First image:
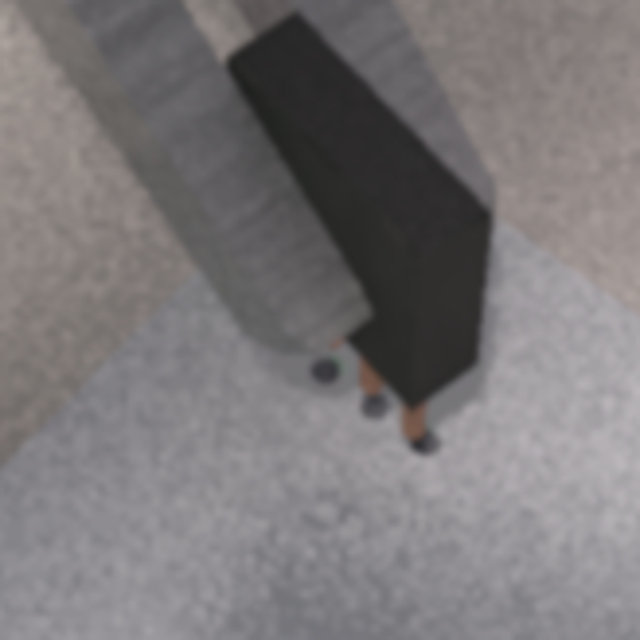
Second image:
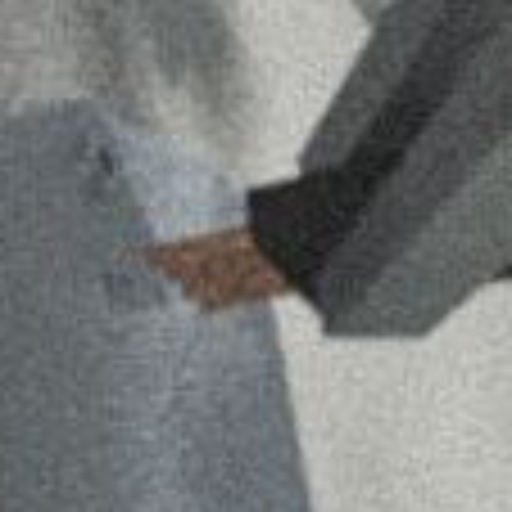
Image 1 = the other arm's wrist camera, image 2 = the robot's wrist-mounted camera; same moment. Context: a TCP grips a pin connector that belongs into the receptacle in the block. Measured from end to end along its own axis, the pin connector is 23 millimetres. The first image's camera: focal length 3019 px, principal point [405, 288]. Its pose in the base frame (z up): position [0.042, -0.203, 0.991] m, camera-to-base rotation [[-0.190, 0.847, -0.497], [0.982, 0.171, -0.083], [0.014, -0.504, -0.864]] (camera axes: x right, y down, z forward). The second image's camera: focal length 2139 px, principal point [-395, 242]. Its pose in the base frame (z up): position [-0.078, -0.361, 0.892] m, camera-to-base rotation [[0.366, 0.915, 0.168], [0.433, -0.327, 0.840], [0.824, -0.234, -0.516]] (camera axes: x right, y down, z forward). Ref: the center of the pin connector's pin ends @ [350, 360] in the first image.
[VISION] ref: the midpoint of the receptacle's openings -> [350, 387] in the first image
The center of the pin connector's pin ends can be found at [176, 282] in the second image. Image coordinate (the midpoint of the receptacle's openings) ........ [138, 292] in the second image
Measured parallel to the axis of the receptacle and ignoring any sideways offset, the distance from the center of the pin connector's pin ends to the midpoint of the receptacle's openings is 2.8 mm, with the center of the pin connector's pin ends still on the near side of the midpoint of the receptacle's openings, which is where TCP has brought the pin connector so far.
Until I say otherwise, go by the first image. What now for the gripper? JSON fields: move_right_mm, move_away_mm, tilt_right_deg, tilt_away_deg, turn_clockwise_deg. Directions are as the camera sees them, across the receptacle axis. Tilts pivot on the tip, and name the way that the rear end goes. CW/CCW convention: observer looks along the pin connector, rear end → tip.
{"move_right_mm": 0.0, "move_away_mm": -0.1, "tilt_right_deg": -1, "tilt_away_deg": 0, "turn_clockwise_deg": -12}
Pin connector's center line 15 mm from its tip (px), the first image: [355, 217]
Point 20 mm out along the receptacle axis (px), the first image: [350, 194]
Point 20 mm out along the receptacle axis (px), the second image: [428, 225]
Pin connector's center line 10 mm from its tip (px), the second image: [319, 249]
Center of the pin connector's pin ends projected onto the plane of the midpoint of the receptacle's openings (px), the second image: [137, 291]
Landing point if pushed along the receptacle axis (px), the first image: [351, 385]
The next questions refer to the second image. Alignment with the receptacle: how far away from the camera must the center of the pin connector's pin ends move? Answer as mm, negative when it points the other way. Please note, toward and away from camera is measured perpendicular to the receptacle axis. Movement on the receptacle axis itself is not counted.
0.0
